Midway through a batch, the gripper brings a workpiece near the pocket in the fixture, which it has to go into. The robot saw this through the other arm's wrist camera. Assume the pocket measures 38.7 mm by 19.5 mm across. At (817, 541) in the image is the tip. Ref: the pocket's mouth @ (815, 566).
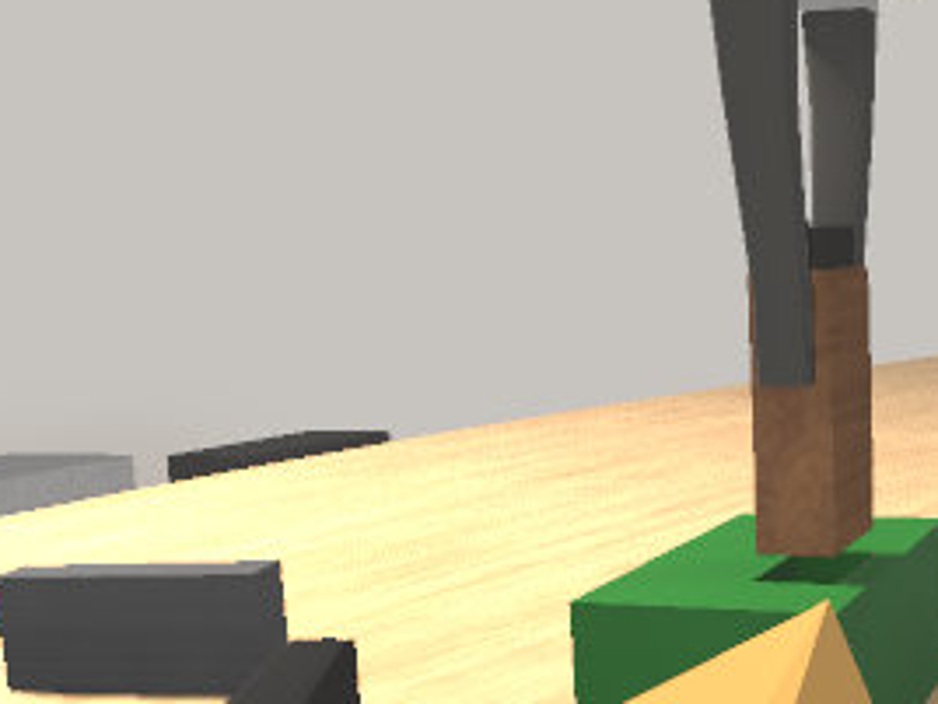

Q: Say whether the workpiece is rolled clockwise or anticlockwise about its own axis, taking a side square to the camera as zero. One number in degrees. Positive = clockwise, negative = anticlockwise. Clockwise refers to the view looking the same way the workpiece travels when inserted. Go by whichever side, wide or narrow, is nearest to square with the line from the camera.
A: 16
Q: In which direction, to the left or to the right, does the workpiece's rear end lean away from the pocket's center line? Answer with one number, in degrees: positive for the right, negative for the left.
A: 0
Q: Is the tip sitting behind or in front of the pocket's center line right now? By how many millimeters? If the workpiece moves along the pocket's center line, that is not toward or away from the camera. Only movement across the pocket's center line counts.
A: Hard to tell from this view: somewhere between 3 mm in front and 15 mm behind. I'd look again from closer, or from another side.
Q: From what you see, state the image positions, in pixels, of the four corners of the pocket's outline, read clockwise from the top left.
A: (751, 581), (798, 549), (875, 552), (834, 584)
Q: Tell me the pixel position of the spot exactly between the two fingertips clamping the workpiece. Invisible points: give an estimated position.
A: (813, 377)
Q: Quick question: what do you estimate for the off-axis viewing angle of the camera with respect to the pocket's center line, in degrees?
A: 79 degrees
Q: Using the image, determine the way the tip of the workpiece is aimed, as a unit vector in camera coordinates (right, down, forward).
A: [0.04, 0.97, 0.24]
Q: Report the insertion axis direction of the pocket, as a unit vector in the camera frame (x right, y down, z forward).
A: [0.04, 0.97, 0.24]
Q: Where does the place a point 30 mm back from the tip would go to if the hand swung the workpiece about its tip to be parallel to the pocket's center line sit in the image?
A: (814, 413)
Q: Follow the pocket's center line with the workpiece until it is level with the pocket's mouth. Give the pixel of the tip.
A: (818, 566)
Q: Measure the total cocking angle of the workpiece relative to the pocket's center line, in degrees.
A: 0 degrees
